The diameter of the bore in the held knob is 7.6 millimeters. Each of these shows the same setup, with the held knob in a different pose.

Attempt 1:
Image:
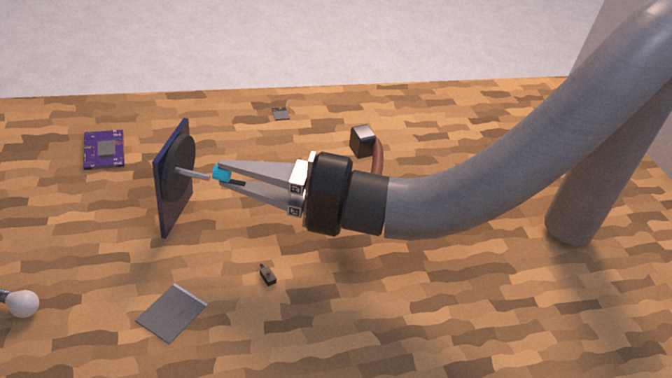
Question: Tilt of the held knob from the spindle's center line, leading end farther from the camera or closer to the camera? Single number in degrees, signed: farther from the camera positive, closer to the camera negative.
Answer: 0

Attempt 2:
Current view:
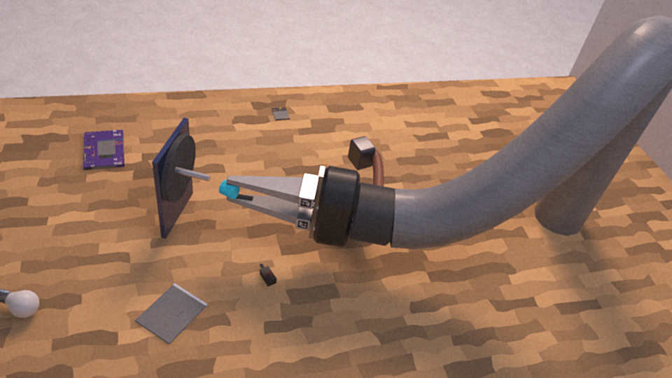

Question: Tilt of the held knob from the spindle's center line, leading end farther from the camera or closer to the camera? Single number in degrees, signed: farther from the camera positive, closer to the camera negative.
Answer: 14

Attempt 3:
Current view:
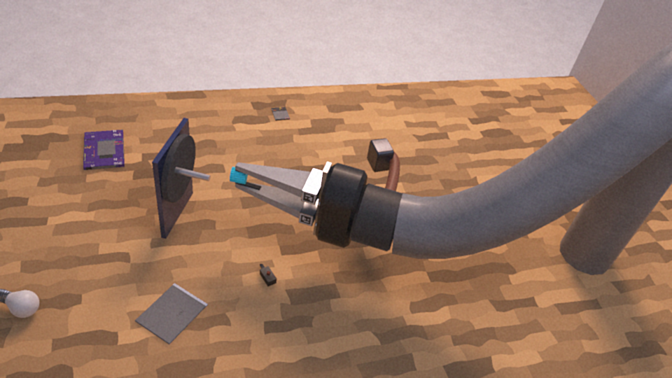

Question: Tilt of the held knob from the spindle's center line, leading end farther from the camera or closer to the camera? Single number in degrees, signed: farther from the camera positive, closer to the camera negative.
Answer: -4

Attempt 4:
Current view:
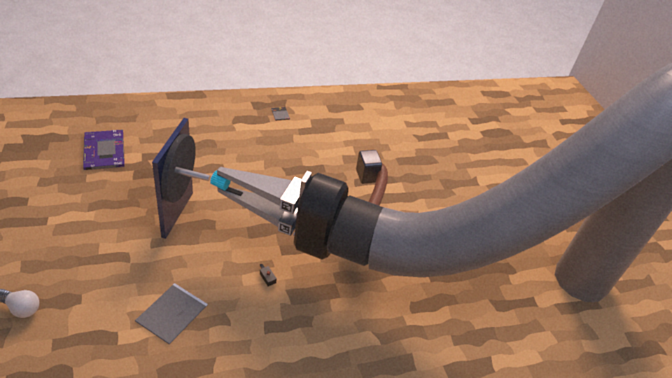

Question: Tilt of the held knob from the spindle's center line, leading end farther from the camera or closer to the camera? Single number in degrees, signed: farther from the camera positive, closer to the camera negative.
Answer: 6

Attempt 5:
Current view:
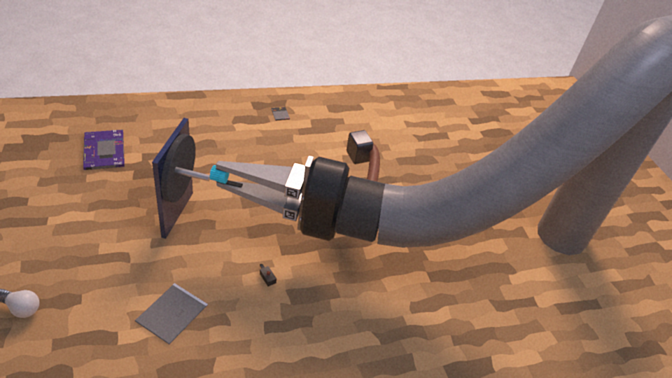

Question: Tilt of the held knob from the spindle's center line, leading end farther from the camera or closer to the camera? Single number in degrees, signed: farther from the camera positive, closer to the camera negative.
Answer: 1

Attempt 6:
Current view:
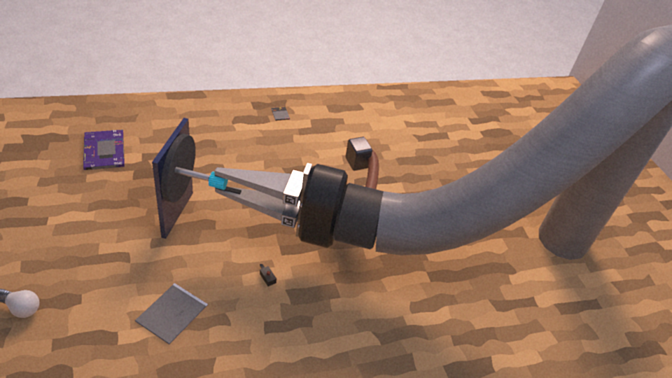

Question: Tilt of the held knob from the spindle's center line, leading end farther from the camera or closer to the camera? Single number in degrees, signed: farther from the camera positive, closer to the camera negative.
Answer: 0
